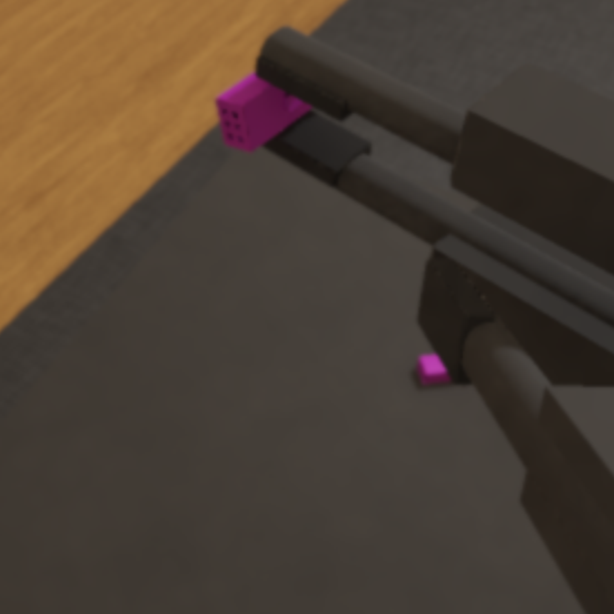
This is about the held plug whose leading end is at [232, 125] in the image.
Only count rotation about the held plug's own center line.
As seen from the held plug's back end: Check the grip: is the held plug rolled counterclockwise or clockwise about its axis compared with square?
clockwise

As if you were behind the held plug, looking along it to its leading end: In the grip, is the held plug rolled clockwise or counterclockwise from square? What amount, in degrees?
clockwise, 16°

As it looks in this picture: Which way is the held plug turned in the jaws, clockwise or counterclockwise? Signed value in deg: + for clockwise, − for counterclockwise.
-16

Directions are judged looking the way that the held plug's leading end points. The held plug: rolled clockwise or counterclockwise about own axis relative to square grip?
clockwise
